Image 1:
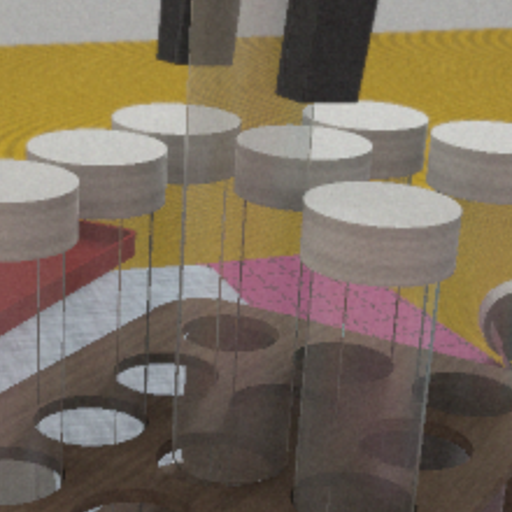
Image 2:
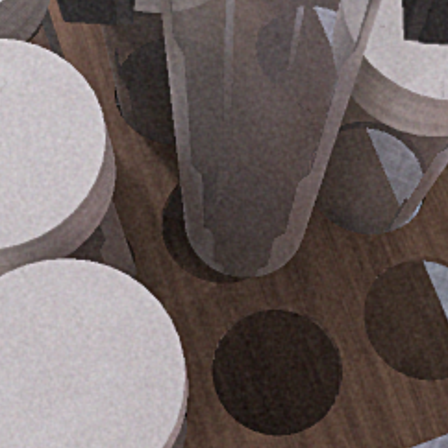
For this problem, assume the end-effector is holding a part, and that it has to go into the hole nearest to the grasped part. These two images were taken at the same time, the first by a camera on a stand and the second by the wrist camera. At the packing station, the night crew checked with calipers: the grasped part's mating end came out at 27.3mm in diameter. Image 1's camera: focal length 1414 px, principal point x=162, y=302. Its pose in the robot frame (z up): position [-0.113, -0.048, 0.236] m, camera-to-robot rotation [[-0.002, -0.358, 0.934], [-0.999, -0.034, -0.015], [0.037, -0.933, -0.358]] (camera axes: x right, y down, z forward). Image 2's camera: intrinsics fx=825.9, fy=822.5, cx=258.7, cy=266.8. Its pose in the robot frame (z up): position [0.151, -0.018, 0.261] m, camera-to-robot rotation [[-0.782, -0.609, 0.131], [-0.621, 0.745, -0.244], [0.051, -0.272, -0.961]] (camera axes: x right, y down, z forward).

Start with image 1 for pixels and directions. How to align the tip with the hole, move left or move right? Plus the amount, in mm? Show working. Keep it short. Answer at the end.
Tip at x=229, y=459, hole at x=215, y=458
Gap along the axis ≈ 1.8 mm
Pushed straight in, it lands at x=228, y=466
Its miss has a component of 13.5 px right
Scale that way ≈ 4.21 px/mm
Offset = 13.5 / 4.21 = 3.2 mm
Final answer: Left, 3.2 mm
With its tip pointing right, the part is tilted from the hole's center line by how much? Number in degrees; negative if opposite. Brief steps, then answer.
Tip at x=229, y=459
50 mm back along its center line: x=241, y=259
If it were straight, that would be at x=241, y=259
The difference has a component of 0.0 px left
At about 4.49 px/mm, that's 0.0 / 4.49 = 0.0 mm
Its tail end leans asin(0.0 / 50) = 0° that way
Final answer: 0
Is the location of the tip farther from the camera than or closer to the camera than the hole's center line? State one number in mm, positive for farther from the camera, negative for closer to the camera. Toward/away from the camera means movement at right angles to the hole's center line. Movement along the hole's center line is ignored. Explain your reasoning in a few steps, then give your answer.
Image 1: tip at x=229, y=459, hole at x=215, y=458
Image 2: tip at x=245, y=221, hole at x=223, y=223
Let g be the gap along the axis, d the offset away from image 1's camera, and s the offset to the right in image 1
s ≈ 3.2 mm
In image 1 it looks -0.1 mm out along the axis: 0.89 g + 0.46 d = -0.1
In image 2 it looks 4.9 mm across the axis (right is positive): -0.75 d + 0.66 s = 4.9
Solving: g = 1.8 mm, d = -3.7 mm
Final answer: -3.7
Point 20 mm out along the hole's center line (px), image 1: x=220, y=381
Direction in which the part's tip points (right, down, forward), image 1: [-0.04, 0.93, 0.36]
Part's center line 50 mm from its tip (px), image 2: x=255, y=125
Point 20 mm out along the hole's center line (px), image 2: x=224, y=192
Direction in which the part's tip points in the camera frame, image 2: [-0.05, 0.27, 0.96]
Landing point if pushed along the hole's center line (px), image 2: x=244, y=223
